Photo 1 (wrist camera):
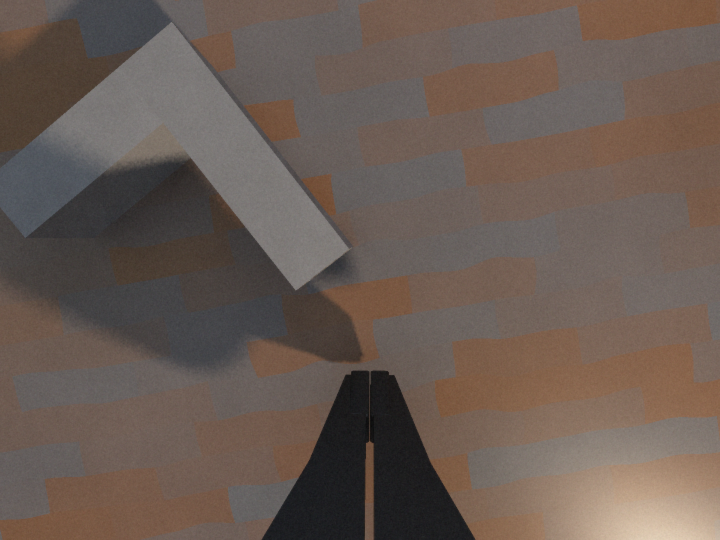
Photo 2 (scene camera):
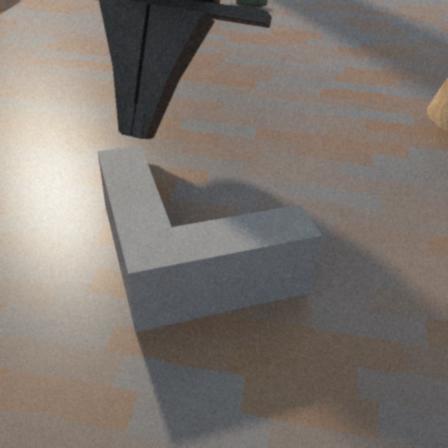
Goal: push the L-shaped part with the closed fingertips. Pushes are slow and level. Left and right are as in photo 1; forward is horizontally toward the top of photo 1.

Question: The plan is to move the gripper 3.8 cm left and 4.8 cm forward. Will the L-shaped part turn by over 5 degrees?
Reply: No.
